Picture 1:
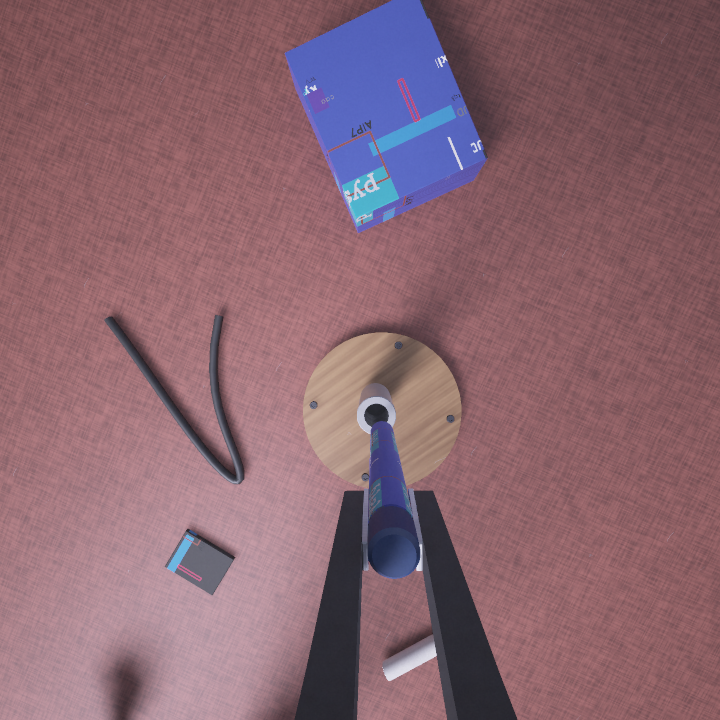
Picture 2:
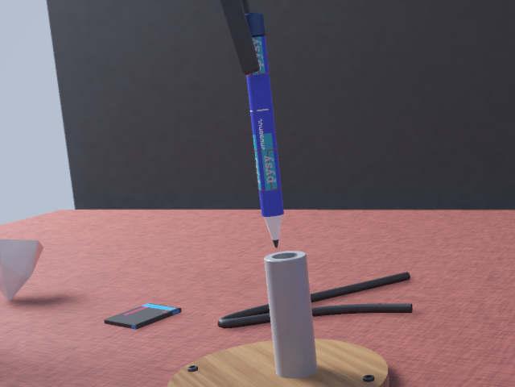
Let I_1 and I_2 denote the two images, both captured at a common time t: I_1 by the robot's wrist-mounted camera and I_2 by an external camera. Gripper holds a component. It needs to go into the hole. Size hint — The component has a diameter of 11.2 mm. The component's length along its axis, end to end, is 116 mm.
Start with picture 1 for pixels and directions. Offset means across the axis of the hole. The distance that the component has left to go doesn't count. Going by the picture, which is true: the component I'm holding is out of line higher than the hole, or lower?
lower
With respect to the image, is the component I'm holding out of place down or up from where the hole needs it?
down
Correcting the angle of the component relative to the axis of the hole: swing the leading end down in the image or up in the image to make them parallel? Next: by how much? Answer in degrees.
0°
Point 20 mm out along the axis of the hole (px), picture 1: [377, 424]
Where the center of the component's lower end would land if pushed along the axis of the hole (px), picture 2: [277, 257]
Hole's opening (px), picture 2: [285, 255]
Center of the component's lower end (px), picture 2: [276, 247]
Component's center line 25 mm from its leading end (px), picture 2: [271, 198]
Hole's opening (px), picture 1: [376, 415]
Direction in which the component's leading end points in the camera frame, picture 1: [0.04, -0.06, 1.00]
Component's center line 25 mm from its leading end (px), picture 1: [382, 437]
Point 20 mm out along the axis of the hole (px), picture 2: [281, 216]
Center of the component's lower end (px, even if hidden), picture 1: [381, 424]
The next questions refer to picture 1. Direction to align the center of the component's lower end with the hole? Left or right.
Left
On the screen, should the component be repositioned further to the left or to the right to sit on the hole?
It should be repositioned further to the left.
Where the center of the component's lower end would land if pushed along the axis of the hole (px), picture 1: [380, 422]
